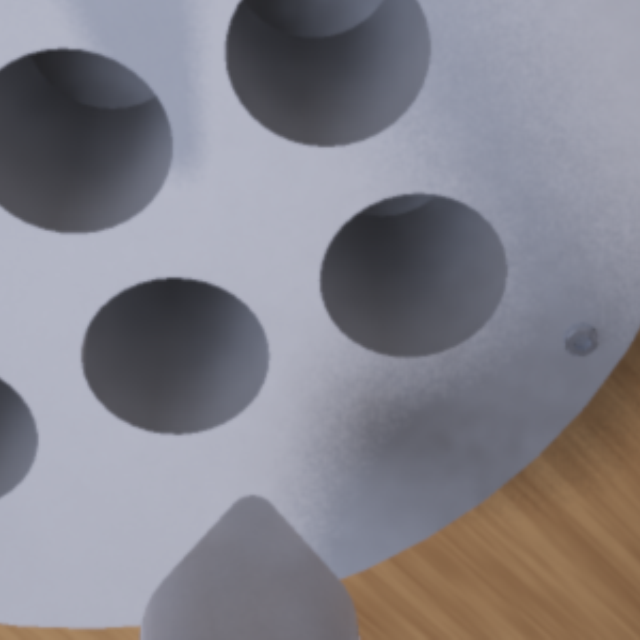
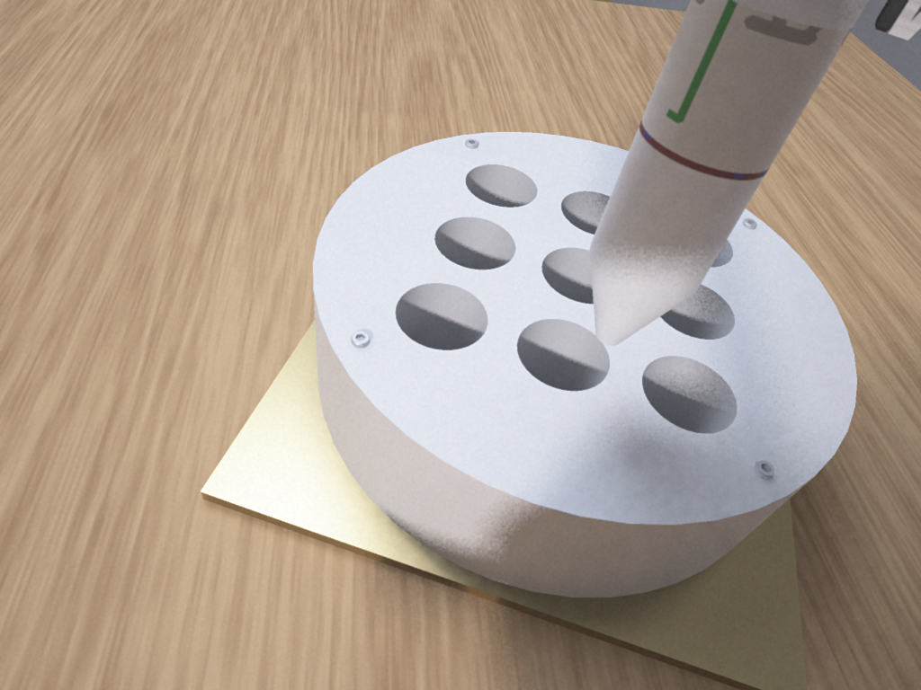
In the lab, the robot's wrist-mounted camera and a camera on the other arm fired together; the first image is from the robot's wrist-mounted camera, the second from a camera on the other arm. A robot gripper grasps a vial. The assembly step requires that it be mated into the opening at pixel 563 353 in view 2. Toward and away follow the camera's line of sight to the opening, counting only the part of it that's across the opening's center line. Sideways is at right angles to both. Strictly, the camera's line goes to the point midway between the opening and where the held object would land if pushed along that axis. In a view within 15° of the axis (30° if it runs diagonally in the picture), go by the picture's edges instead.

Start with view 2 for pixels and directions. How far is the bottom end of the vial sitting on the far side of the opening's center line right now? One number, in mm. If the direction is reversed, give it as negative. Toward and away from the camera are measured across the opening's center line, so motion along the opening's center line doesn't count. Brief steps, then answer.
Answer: View 2: tip at (608, 336), opening at (563, 353)
View 1: tip at (252, 515), opening at (176, 358)
Let g be the gap along the axis, d the offset away from view 2's camera, and s the offset to the right in view 2
s ≈ 8.8 mm
In view 2 it looks 7.7 mm out along the axis: 0.7 g + 0.71 d - 0.03 s = 7.7
In view 1 it looks 19.3 mm out along the axis: 0.56 g - 0.78 d - 0.27 s = 19.3
Solving: g = 22.9 mm, d = -11.4 mm
So: -11.4
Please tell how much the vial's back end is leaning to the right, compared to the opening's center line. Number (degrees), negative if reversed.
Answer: 1
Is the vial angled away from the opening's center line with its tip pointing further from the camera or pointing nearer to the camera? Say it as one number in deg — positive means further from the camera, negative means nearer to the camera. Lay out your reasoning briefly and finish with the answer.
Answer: If it were straight, the vial would be seen about 47° from end-on
It's seen about 53° from end-on
Its back end leans 53 - 47 = 6° further from the camera, so its tip points nearer to the camera
So: -6
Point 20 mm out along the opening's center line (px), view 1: (166, 446)
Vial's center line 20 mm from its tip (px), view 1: (250, 620)
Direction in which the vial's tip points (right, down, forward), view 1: [-0.08, -0.31, 0.95]
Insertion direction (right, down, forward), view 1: [-0.08, -0.40, 0.91]
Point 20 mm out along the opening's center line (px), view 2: (583, 303)
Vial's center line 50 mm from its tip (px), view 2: (703, 145)
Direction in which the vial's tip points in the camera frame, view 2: [-0.19, 0.71, 0.68]
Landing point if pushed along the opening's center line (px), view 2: (580, 393)
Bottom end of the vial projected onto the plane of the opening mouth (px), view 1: (252, 409)
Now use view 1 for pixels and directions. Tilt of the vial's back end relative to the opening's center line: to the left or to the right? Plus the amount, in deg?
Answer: Left, 1°
